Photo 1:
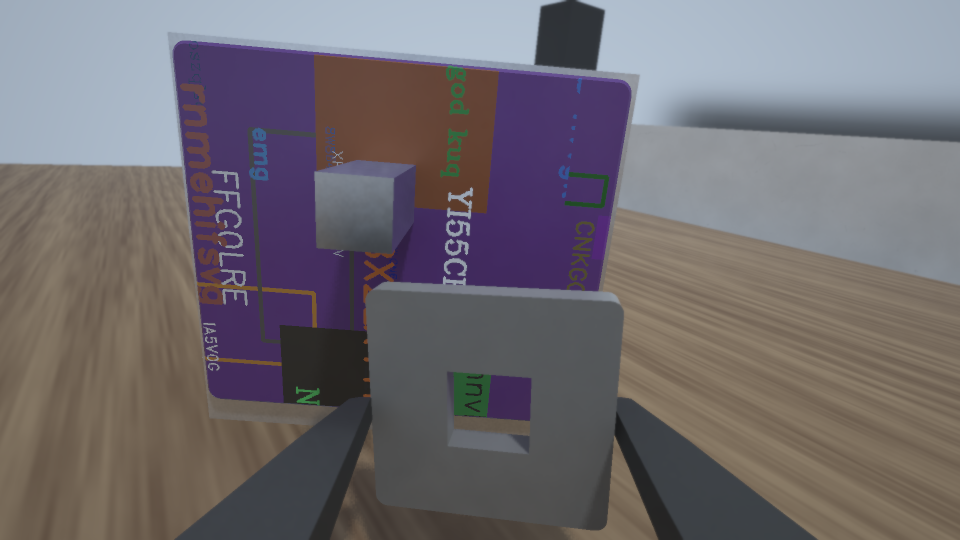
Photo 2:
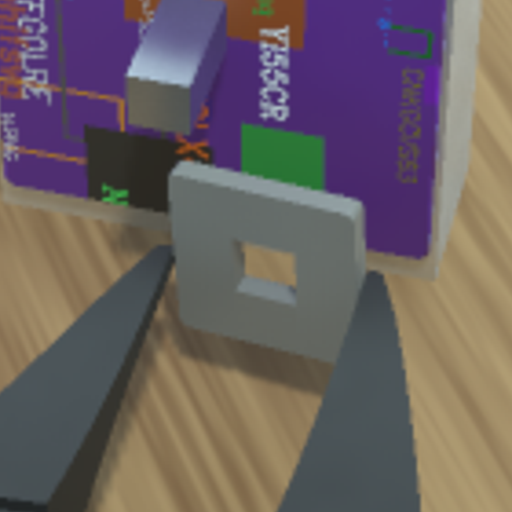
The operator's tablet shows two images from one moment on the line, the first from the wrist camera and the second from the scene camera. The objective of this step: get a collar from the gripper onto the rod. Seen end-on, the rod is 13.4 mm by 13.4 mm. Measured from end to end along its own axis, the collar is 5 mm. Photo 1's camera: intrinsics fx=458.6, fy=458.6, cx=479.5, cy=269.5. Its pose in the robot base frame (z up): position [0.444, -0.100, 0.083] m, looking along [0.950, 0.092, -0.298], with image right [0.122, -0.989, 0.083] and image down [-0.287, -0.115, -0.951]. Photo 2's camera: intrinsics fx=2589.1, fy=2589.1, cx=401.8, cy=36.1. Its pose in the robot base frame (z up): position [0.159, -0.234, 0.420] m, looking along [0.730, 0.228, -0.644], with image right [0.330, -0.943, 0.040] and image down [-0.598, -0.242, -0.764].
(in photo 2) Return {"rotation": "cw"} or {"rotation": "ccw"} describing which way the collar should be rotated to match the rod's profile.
{"rotation": "cw"}
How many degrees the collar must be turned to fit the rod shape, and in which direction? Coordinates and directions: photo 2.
4.7° clockwise
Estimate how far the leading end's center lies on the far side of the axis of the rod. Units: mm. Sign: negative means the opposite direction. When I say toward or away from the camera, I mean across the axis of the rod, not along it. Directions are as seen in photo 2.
21
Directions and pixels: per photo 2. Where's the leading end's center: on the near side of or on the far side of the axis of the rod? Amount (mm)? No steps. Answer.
Far side, 21 mm
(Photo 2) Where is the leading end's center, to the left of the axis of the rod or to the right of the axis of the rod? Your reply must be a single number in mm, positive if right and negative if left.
34
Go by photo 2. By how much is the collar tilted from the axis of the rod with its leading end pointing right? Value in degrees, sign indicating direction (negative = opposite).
9.7
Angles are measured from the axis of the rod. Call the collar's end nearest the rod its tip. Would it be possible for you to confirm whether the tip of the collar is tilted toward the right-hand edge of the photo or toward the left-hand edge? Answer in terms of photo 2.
It is tilted toward the right-hand edge.
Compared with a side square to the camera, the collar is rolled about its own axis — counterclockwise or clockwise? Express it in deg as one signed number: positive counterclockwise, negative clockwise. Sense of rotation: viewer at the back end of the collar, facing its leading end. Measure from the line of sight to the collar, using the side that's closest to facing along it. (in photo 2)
27.5
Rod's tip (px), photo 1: (354, 214)
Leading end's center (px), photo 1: (492, 397)
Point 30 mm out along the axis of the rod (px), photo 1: (283, 263)
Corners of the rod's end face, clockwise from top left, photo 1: (314, 171), (393, 178), (391, 254), (316, 248)
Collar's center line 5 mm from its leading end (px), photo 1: (488, 412)
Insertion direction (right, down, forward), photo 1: [0.00, -0.30, 0.95]
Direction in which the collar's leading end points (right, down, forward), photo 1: [0.15, -0.23, 0.96]
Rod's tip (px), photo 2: (158, 105)
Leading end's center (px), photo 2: (274, 256)
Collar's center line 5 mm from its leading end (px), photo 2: (265, 271)
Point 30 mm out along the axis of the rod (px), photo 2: (114, 204)
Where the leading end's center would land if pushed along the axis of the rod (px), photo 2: (283, 233)
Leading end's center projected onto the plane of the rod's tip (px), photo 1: (491, 376)
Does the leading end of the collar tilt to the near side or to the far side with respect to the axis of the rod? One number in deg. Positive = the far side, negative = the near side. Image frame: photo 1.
1.1
